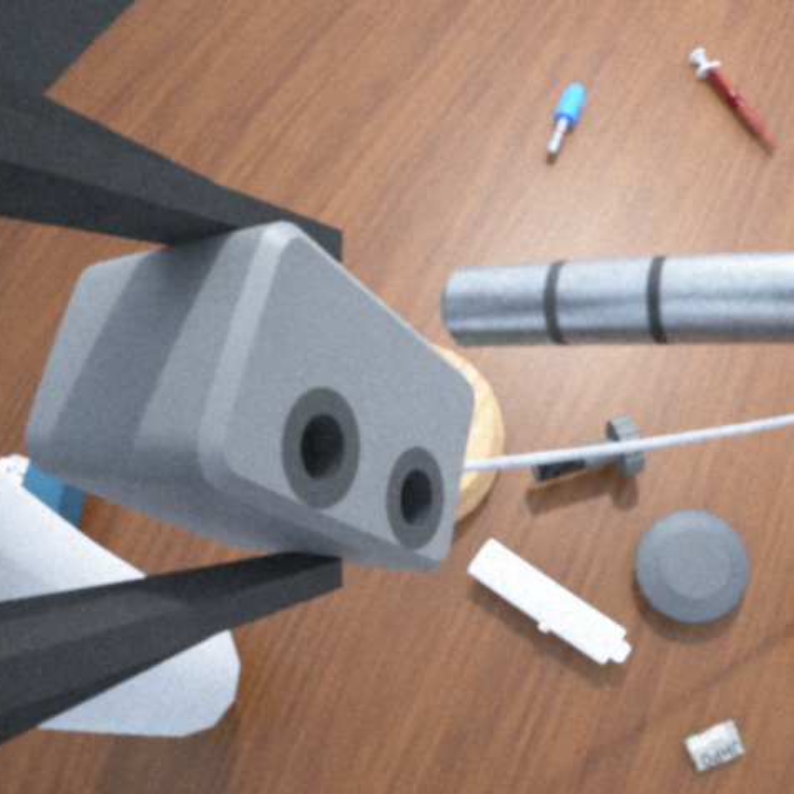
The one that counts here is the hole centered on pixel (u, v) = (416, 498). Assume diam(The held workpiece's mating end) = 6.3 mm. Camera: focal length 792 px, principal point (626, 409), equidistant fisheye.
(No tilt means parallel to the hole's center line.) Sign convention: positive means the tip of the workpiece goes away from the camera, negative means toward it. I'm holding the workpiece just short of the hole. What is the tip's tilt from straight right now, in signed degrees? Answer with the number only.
-2
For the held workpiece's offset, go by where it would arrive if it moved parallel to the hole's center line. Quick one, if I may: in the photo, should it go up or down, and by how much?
Down, 17.9 mm
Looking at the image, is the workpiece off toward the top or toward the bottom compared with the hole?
It's off toward the top of the image.
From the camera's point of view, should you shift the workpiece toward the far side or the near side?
The far side
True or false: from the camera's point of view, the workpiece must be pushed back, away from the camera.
True
